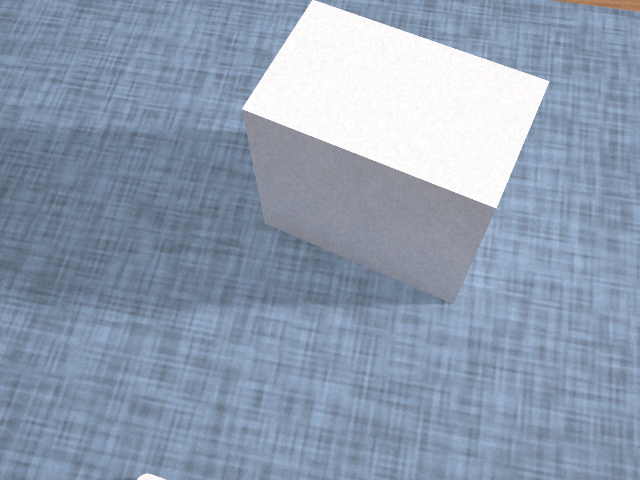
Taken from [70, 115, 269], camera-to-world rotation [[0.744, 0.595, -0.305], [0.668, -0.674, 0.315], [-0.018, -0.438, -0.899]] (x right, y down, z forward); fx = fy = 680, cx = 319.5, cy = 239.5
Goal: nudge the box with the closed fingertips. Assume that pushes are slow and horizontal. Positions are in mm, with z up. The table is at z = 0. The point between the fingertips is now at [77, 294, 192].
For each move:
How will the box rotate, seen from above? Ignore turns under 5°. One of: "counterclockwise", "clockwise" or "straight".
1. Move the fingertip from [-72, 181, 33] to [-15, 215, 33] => counterclockwise
